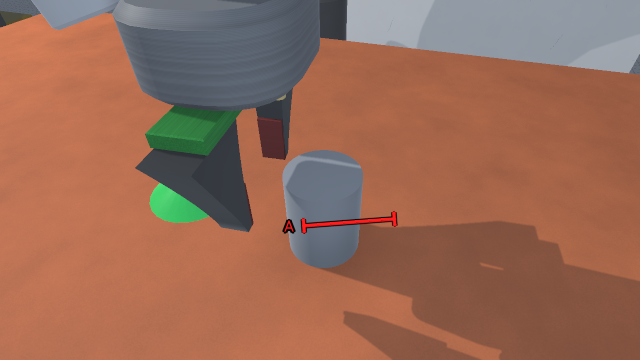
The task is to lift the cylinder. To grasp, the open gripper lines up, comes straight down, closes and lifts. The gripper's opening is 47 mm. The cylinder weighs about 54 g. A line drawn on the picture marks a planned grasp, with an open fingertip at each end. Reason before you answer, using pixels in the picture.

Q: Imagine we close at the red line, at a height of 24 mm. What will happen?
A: Open fingertips: (303, 225) and (394, 218)
Way in: a finger hits the cylinder at (300, 182).
Answer: A finger hits the cylinder on the way in.
